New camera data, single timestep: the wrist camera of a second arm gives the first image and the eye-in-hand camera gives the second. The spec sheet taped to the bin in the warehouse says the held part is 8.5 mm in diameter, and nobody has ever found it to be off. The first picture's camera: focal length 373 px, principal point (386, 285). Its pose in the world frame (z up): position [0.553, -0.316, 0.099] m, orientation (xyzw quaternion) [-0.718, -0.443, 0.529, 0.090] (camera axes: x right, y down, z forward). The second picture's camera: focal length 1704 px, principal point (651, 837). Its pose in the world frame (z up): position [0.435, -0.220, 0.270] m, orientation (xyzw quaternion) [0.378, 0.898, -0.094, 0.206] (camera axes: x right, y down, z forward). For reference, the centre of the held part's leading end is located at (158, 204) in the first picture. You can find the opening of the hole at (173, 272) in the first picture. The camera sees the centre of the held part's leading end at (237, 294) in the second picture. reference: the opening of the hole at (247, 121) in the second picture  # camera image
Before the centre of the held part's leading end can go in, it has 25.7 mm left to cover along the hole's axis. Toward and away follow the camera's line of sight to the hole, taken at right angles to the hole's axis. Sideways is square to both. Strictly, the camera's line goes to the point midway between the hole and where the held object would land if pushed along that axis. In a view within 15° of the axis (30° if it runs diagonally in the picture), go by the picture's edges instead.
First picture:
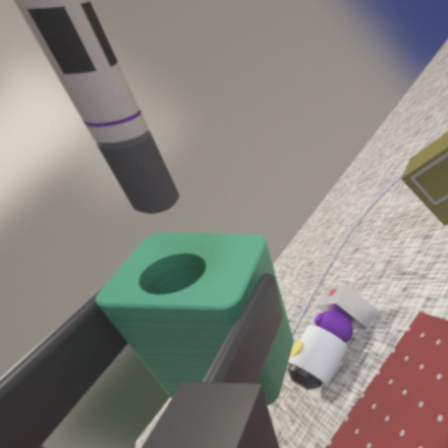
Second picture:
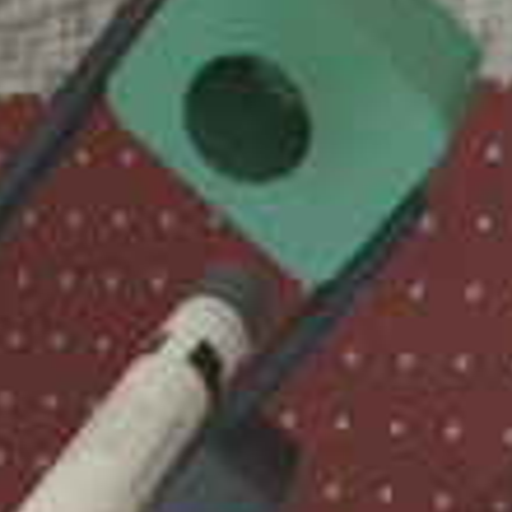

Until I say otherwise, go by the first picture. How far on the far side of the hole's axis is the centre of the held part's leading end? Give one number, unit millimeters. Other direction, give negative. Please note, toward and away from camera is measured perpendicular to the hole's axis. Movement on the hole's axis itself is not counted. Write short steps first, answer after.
The first picture: leading end at (158, 204), hole at (173, 272)
The second picture: leading end at (237, 294), hole at (247, 121)
Let g be the gap along the axis, d the offset away from the first picture's camera, and s the offset to the right in the first picture
s ≈ 3.7 mm
In the first picture it looks 13.2 mm out along the axis: 0.82 g + 0.57 d - 0.01 s = 13.2
In the second picture it looks 15.6 mm out along the axis: 0.31 g - 0.72 d - 0.61 s = 15.6
Solving: g = 25.7 mm, d = -13.7 mm
Answer: -13.7
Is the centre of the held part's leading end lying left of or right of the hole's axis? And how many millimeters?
Right, 3.7 mm
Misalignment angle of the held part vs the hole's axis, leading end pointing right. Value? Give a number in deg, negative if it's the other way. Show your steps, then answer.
Leading end at (158, 204)
20 mm back along its center line: (102, 96)
If it were straight, that would be at (105, 95)
The difference has a component of 3.2 px left
At about 7.17 px/mm, that's 3.2 / 7.17 = 0.4 mm
Its back end leans asin(0.4 / 20) = 1° that way, so its leading end points right
Answer: 1
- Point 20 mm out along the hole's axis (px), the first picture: (137, 206)
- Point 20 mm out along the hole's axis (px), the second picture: (212, 162)
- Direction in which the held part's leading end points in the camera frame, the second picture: [0.04, -0.59, 0.81]
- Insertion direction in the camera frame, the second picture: [0.01, -0.58, 0.81]
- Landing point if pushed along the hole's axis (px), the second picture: (278, 231)
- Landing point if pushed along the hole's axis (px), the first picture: (203, 296)
